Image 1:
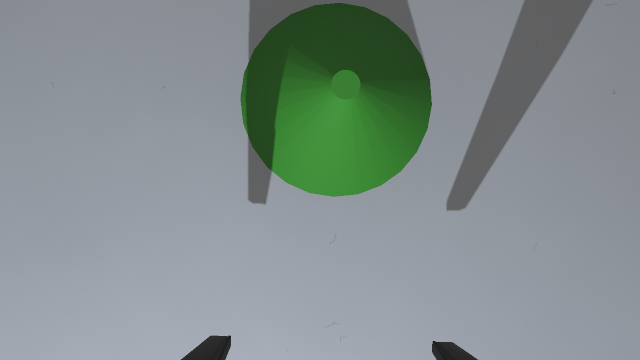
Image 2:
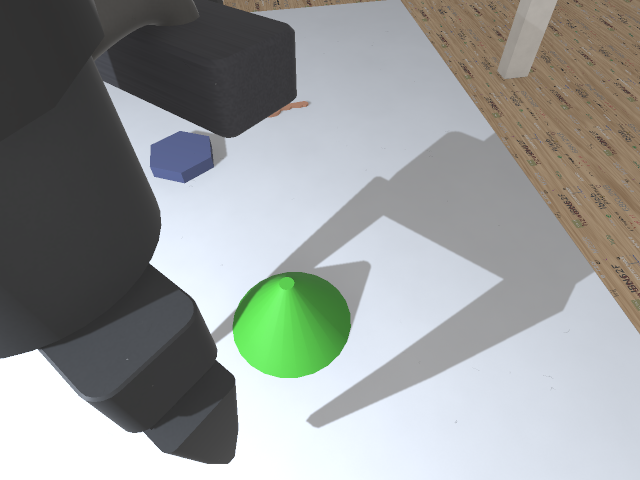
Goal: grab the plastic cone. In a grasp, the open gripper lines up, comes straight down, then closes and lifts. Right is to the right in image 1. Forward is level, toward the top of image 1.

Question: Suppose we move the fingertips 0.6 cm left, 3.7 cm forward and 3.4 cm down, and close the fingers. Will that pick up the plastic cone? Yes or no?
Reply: No

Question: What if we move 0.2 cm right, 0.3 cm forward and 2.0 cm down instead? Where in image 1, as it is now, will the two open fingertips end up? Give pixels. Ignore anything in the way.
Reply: [245, 310] and [422, 315]

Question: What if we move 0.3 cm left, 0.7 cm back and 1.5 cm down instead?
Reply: [231, 341] and [413, 346]

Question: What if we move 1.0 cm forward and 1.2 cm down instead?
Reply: [236, 301] and [423, 306]

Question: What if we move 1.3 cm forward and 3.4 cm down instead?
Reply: [245, 274] and [409, 280]
